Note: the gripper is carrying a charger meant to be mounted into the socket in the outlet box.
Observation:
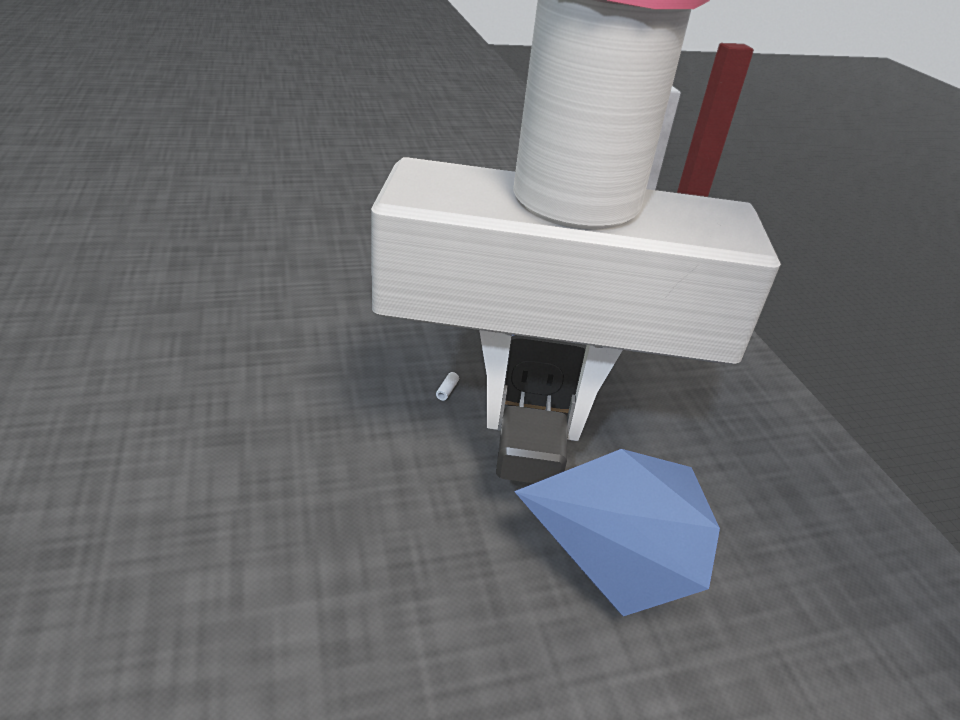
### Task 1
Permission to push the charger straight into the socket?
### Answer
Yes. It's lined up and straight, so slide it straight in.
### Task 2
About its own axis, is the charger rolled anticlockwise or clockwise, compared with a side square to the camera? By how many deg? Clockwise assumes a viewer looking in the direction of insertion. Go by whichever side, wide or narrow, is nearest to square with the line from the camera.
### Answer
5° clockwise
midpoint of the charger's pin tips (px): (535, 398)
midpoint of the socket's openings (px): (537, 378)
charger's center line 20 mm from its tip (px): (533, 426)
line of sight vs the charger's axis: 40°
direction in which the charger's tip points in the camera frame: [0.10, -0.60, 0.79]
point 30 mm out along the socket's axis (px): (534, 418)
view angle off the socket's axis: 39°
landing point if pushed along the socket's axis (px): (536, 378)
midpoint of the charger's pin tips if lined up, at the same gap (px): (535, 397)
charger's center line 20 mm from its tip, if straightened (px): (533, 426)
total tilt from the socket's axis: 0°
